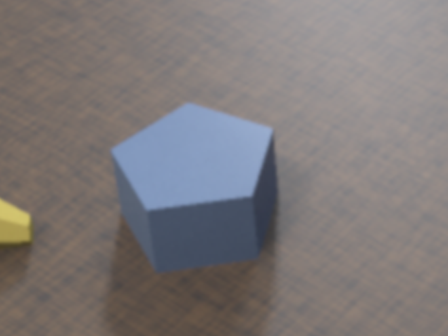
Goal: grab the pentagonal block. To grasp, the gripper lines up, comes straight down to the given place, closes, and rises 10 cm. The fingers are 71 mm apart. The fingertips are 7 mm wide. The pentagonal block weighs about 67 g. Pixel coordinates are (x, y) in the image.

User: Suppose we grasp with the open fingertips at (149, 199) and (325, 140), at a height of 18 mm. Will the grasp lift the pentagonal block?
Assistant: No.
